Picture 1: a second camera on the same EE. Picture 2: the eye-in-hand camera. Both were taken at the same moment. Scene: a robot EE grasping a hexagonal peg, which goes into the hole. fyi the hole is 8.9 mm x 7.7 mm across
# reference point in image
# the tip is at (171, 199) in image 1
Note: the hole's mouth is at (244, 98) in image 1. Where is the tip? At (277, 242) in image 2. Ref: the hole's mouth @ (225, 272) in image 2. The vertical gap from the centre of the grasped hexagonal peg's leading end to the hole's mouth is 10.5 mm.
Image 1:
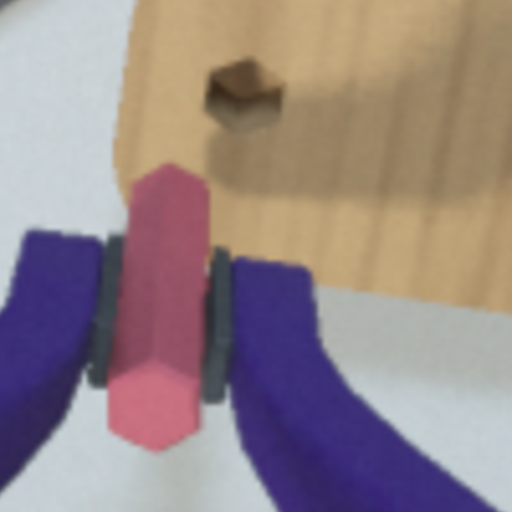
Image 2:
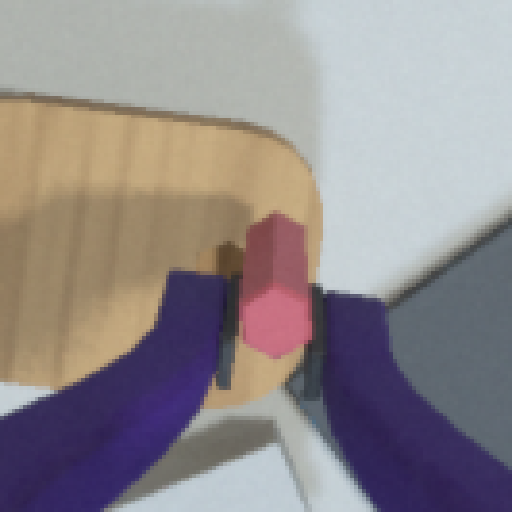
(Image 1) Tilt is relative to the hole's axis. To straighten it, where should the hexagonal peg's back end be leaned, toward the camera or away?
It should be leaned away from the camera.

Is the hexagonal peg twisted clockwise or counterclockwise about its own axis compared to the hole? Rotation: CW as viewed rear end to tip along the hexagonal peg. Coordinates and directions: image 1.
Counterclockwise

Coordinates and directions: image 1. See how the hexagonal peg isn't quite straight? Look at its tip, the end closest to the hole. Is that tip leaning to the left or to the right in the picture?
Left

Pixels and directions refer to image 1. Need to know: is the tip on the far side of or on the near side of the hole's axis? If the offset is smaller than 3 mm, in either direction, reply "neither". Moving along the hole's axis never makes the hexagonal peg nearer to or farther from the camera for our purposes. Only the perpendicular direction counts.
Far side
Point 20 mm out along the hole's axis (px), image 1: (236, 186)
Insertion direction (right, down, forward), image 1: [0.05, -0.31, 0.95]
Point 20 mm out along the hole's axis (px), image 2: (225, 306)
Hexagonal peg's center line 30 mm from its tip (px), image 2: (275, 300)
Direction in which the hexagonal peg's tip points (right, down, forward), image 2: [-0.02, -0.07, 1.00]
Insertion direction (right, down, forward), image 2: [-0.05, -0.05, 1.00]
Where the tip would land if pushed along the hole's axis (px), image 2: (274, 227)
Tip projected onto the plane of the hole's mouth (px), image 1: (178, 152)
